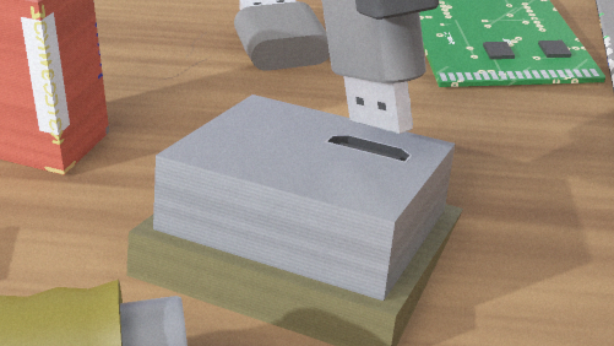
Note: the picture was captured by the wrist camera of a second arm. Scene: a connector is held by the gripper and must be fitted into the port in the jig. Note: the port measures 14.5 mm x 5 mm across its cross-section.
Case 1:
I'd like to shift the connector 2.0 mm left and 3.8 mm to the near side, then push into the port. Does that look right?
No. That move goes the wrong way. Tilt the connector's back end 14 deg right and 4 deg to the near side, pivoting on its tip. Roll it 34 deg counterclockwise, as seen from its back end. Move the connector 2.0 mm left and 3.8 mm to the far side. Then push it straight in.

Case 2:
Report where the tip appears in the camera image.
(384, 124)

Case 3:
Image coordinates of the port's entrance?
(369, 146)

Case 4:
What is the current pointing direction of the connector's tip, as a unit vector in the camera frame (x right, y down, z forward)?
[0.15, 0.96, 0.26]

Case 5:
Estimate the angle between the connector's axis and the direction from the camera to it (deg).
74 deg

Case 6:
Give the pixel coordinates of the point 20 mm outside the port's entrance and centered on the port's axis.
(383, 38)

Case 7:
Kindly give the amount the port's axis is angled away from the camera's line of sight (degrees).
67 deg

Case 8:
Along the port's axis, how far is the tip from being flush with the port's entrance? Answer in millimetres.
6.1 mm

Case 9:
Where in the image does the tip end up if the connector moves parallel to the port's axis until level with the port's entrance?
(380, 156)
